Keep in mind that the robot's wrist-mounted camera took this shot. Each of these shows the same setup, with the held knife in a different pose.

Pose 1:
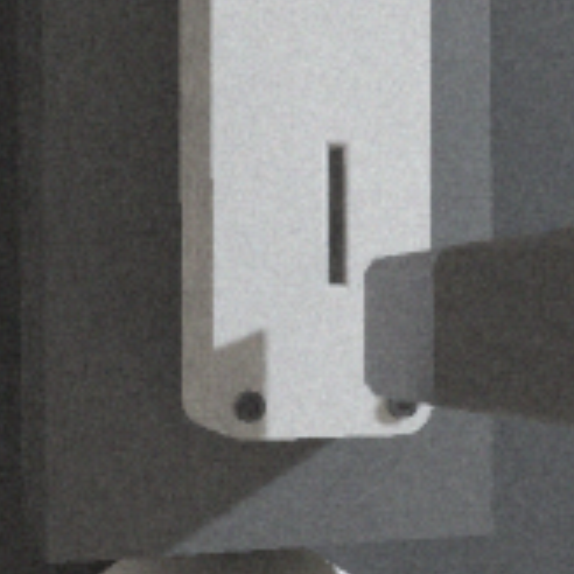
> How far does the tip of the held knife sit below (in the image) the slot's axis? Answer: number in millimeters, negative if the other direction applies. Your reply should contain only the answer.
19.0

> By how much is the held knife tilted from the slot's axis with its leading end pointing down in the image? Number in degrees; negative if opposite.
0.0

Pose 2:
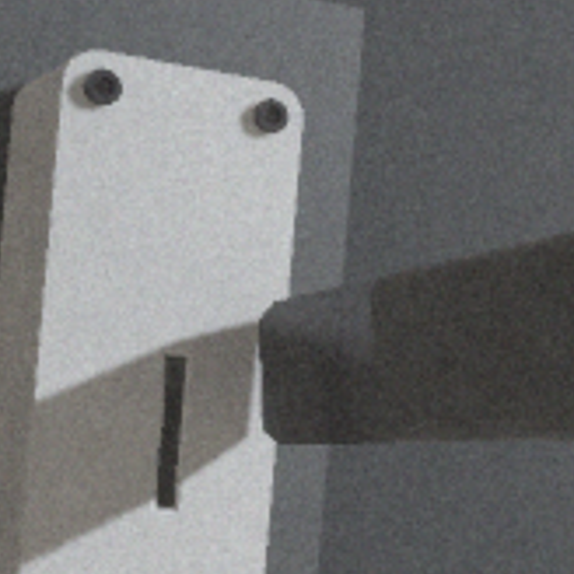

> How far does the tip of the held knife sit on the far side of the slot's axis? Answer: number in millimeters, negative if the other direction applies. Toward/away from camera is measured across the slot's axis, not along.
12.0

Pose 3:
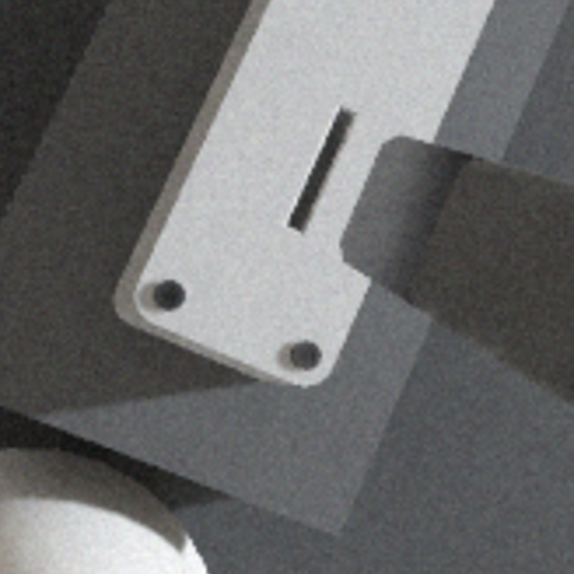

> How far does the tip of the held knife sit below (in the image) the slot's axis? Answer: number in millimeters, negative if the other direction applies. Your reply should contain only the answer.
7.0

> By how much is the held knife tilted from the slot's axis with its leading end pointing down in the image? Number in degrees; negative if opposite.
-11.3

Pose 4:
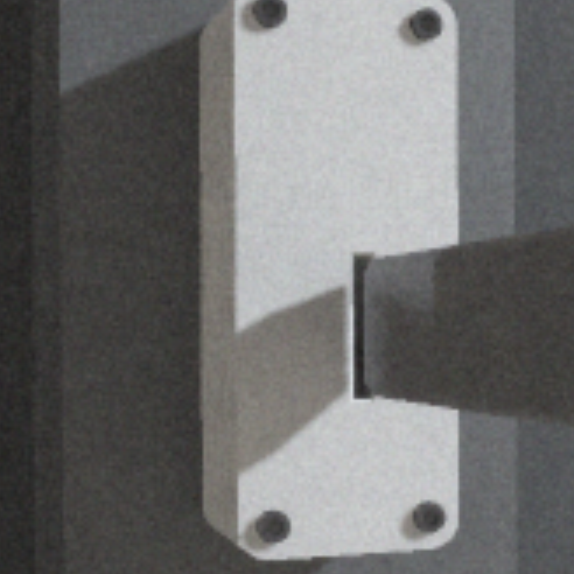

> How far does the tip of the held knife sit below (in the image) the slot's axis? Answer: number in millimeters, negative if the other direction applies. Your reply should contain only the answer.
0.0

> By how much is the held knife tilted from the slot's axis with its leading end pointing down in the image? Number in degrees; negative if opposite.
0.0

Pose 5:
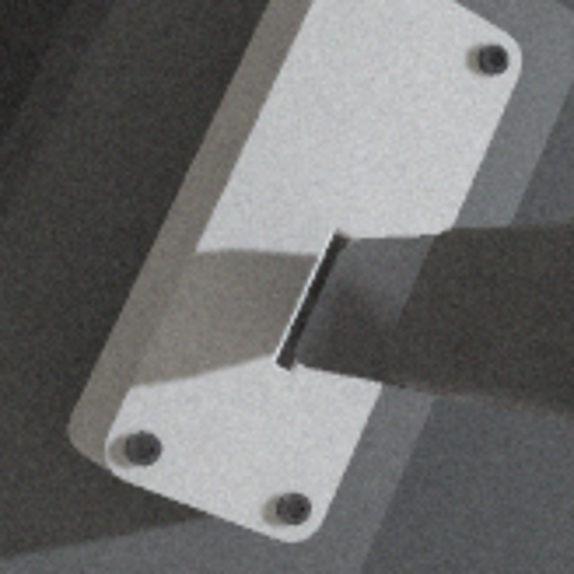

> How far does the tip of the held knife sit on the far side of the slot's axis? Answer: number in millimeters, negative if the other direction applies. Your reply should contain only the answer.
0.3

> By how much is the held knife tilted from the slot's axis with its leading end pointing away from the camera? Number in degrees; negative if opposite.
0.1

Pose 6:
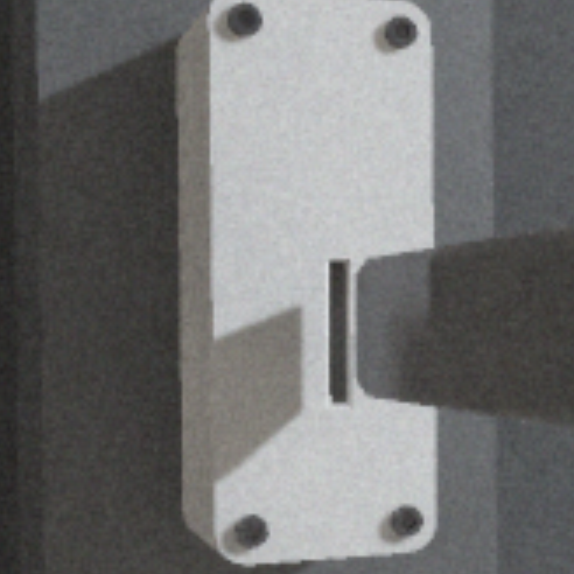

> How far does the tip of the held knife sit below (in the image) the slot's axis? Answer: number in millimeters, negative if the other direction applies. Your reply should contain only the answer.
-0.9

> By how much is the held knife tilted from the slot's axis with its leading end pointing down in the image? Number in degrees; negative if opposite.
0.0

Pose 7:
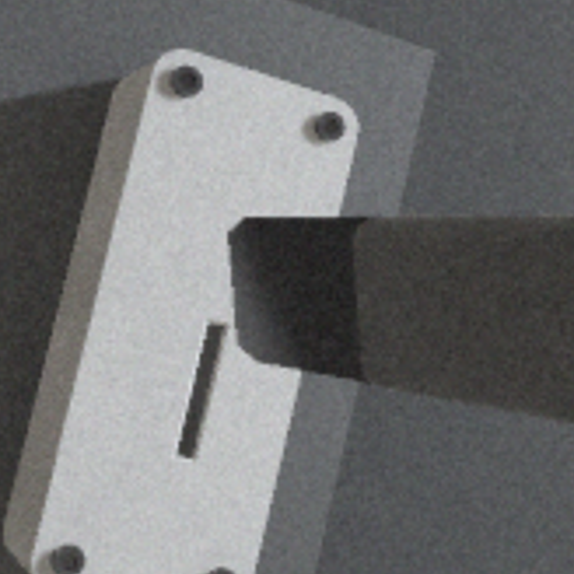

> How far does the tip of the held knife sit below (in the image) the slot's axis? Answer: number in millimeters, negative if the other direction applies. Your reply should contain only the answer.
-17.7

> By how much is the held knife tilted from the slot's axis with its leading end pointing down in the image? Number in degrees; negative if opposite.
-1.9
